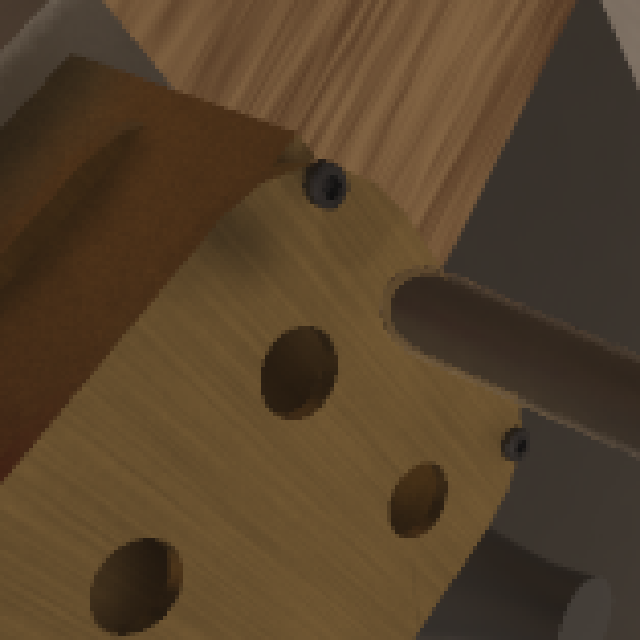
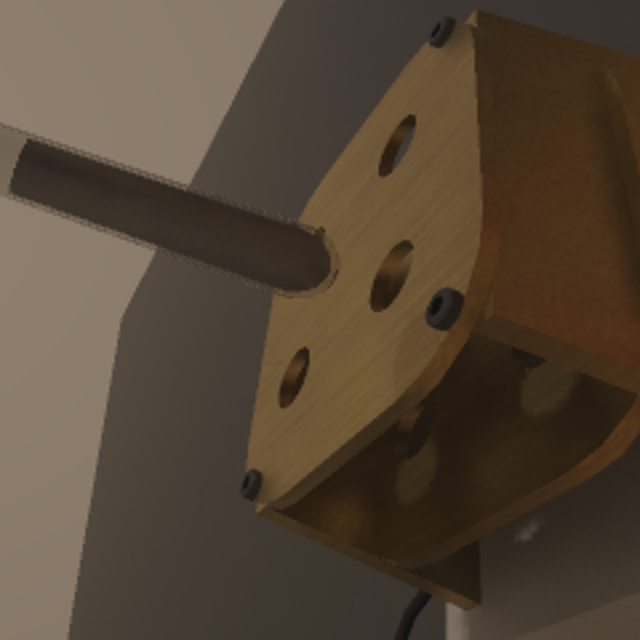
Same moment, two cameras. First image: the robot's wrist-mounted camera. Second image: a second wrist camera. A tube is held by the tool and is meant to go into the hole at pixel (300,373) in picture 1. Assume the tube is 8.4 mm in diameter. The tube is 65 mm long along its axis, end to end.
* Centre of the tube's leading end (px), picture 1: (393, 296)
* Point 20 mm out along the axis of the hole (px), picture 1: (468, 442)
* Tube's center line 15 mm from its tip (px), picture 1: (527, 357)
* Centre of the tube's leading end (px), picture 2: (335, 275)
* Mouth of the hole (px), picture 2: (390, 276)
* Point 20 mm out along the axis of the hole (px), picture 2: (222, 212)
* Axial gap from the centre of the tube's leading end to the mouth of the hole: 8.3 mm
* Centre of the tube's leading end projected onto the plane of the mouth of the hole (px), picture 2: (415, 305)
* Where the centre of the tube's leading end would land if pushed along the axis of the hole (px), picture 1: (323, 270)
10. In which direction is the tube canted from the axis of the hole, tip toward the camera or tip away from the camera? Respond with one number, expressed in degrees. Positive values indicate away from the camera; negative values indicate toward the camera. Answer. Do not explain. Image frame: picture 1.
-3
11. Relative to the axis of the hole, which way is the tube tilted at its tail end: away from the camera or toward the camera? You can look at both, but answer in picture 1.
Away
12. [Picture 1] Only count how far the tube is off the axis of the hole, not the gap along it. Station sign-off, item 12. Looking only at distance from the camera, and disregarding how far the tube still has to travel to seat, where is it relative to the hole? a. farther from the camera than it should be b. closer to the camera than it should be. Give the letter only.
b
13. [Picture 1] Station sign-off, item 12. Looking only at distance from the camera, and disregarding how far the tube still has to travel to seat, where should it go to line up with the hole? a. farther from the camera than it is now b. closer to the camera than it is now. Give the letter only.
a
